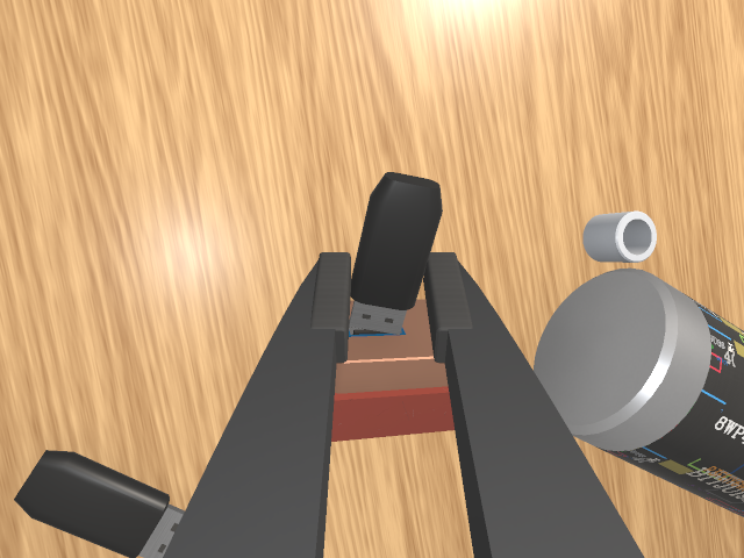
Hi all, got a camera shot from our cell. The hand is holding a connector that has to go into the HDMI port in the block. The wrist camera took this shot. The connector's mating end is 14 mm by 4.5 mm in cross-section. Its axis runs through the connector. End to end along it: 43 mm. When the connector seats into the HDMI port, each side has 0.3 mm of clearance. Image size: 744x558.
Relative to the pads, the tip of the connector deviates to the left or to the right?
Left
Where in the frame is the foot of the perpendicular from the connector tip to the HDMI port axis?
[374, 326]
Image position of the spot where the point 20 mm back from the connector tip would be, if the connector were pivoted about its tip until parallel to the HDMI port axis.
[387, 263]
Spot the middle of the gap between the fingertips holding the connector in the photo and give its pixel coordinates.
[387, 267]
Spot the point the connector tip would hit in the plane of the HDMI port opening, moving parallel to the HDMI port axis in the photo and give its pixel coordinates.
[373, 327]
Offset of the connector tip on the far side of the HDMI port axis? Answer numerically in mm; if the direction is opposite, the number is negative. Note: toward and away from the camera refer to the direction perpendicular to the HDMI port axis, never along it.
0
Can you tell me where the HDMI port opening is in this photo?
[374, 328]
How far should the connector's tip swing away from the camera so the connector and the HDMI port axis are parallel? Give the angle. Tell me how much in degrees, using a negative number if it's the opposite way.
2
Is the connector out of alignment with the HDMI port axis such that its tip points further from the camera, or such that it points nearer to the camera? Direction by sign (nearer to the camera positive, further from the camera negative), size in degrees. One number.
2
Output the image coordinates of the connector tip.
[374, 326]
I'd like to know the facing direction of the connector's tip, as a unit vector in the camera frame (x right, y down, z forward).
[-0.21, 0.85, 0.48]
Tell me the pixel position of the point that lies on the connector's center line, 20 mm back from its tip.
[390, 263]
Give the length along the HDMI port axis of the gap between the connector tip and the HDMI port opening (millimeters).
0
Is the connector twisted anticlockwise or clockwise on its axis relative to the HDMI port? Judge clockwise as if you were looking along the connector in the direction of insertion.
Clockwise
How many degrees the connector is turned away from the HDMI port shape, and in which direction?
15° clockwise
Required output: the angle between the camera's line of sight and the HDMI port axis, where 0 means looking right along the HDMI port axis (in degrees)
54
